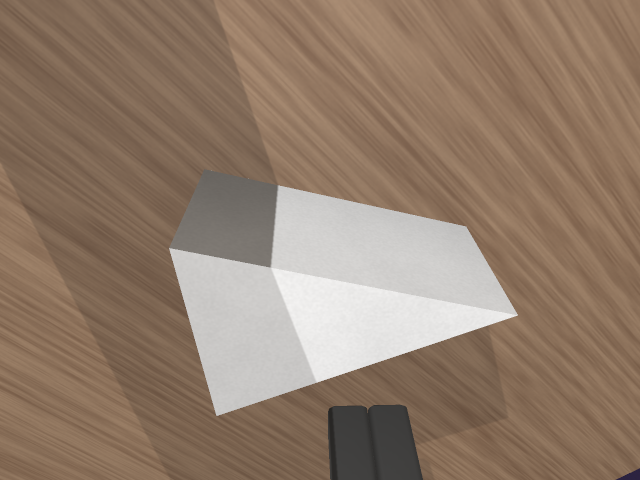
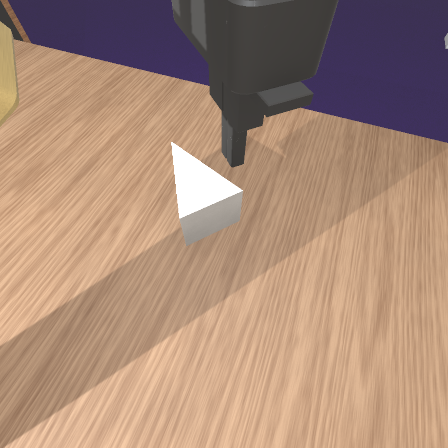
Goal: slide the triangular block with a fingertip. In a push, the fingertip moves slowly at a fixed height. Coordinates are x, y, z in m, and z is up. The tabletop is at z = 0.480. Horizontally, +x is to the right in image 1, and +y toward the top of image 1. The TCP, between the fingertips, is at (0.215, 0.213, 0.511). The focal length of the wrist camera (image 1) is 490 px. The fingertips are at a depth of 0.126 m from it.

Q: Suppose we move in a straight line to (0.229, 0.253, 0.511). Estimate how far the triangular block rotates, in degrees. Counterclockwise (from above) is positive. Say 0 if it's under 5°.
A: 27
